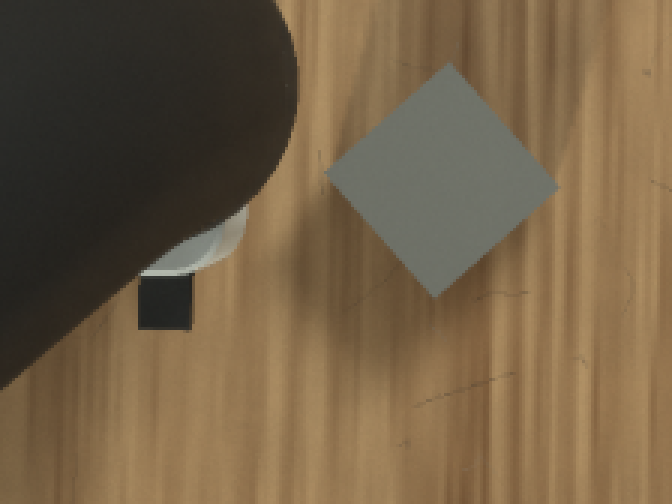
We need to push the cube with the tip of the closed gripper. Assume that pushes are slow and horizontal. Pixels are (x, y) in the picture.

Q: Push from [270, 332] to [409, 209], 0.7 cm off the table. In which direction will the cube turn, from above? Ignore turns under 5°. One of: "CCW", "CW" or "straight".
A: straight
